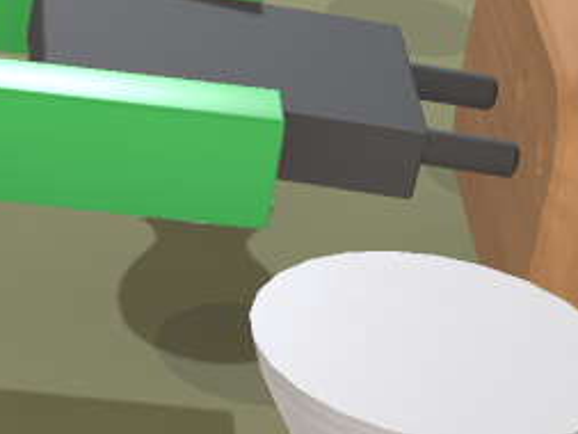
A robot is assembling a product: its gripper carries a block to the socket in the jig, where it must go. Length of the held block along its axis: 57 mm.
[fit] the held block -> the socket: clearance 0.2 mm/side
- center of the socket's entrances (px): (531, 118)
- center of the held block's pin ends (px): (504, 126)
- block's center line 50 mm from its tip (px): (94, 61)
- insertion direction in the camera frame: [0.98, 0.09, 0.16]
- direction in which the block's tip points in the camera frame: [0.97, 0.12, 0.21]
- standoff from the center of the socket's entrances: 2 mm
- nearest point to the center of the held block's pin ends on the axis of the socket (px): (515, 116)

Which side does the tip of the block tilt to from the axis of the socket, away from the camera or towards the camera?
away

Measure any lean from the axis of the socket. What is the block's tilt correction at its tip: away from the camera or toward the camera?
The tip needs 3° toward the camera.

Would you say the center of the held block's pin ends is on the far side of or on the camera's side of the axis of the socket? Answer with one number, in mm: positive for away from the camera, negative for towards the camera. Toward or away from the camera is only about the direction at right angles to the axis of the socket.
6

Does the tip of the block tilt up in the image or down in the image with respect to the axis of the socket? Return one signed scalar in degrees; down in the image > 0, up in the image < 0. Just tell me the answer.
2

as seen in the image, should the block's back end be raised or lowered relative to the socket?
it should be lowered.

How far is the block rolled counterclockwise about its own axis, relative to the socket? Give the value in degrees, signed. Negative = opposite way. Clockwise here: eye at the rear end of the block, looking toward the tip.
-2
